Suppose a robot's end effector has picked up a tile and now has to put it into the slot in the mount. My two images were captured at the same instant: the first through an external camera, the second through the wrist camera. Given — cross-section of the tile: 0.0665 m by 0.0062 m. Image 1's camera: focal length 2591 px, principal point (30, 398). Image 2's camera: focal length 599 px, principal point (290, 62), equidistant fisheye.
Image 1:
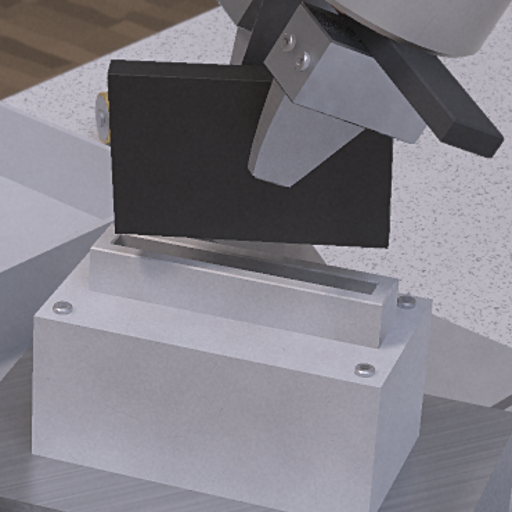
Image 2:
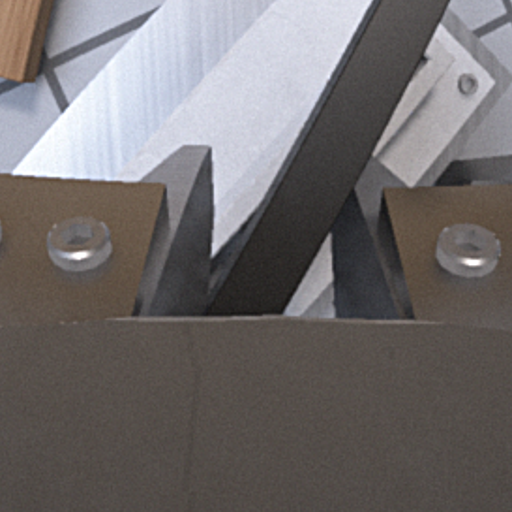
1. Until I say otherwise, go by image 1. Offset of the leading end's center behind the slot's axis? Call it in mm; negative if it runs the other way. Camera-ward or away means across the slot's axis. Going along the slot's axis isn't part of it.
-5

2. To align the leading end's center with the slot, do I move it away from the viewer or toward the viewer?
away

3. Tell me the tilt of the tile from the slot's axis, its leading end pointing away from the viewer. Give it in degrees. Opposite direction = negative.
11

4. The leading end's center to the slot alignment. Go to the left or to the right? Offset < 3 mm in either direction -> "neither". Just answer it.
neither

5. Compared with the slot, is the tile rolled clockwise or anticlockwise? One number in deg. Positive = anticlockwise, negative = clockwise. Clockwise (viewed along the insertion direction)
12

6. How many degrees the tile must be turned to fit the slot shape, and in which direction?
12° clockwise

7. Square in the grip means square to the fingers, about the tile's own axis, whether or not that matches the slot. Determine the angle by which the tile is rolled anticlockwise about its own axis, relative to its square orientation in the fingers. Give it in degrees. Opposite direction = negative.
-28

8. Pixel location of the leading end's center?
(251, 233)

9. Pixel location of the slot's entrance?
(243, 262)

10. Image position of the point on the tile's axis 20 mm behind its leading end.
(251, 167)

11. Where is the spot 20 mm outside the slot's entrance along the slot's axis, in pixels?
(247, 189)

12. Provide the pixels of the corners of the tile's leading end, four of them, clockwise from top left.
(118, 218), (389, 233), (388, 249), (114, 234)

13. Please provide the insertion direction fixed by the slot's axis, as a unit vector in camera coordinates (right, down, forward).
[-0.01, 0.86, 0.50]

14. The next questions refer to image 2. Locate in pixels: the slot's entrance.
(307, 178)

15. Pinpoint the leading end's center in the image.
(291, 184)

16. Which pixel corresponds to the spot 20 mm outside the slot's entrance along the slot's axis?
(335, 197)

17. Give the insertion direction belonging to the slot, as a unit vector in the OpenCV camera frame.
[-0.19, 0.04, 0.98]

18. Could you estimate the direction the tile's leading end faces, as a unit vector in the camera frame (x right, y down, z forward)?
[-0.03, 0.17, 0.98]

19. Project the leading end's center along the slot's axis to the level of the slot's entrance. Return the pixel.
(280, 175)

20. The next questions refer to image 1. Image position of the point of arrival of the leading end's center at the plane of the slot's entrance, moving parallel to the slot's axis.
(249, 271)

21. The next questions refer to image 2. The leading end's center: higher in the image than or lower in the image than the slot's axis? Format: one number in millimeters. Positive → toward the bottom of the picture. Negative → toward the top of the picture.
-1
